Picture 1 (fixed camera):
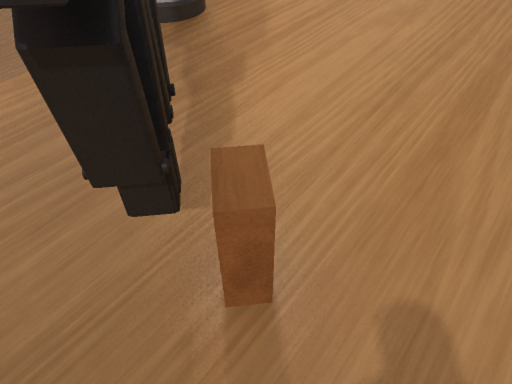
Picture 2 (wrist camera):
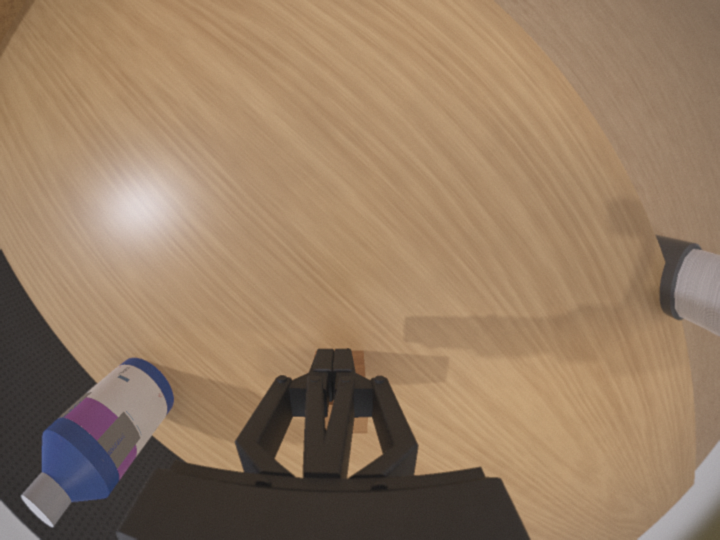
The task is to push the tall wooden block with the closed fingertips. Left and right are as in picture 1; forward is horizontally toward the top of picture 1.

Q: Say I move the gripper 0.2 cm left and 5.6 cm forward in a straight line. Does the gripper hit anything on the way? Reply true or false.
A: false
